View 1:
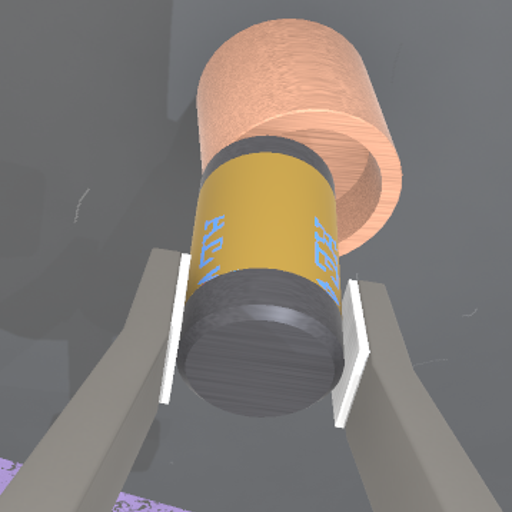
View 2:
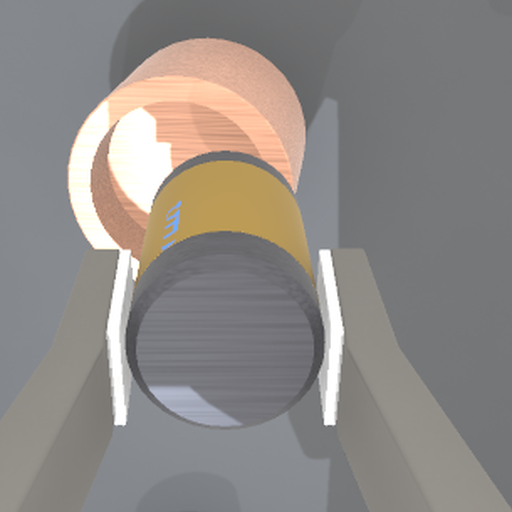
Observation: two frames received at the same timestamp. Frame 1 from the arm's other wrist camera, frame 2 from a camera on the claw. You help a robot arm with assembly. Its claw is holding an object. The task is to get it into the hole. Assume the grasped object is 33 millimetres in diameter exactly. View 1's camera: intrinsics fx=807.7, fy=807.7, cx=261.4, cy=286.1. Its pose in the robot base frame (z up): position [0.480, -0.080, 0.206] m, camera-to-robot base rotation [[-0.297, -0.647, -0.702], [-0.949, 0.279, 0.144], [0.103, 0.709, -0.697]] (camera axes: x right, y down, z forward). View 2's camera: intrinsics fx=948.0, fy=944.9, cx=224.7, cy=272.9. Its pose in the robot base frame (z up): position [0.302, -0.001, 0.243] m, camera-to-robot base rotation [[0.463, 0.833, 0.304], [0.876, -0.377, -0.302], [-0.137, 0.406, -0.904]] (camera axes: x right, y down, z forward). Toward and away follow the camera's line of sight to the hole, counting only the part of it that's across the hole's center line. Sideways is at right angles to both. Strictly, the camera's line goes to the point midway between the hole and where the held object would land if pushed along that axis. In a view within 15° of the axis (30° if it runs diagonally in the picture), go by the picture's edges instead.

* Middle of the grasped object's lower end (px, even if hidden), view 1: [267, 187]
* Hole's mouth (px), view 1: [304, 195]
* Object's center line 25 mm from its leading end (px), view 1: [264, 254]
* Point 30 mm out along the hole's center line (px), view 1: [322, 276]
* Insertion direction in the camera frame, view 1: [-0.10, -0.71, 0.70]
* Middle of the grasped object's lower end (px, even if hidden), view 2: [225, 220]
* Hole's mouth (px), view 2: [178, 190]
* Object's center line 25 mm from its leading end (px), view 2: [225, 266]
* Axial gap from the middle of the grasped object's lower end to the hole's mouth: 4.5 mm
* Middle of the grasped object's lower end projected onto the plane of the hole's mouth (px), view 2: [227, 213]
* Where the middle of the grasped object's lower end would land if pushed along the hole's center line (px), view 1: [265, 176]

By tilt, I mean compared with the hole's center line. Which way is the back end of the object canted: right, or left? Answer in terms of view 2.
It's canted right.

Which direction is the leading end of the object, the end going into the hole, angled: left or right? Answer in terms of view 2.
left

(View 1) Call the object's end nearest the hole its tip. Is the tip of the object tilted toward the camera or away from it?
away

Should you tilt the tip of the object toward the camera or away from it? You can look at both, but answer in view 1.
toward

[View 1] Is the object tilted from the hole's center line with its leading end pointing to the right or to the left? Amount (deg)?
7 degrees right

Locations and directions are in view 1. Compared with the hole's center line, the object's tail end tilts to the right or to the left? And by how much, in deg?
7 degrees left

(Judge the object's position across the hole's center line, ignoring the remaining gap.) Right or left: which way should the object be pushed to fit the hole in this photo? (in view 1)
It should be pushed to the right.

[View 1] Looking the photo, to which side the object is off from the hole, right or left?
Left
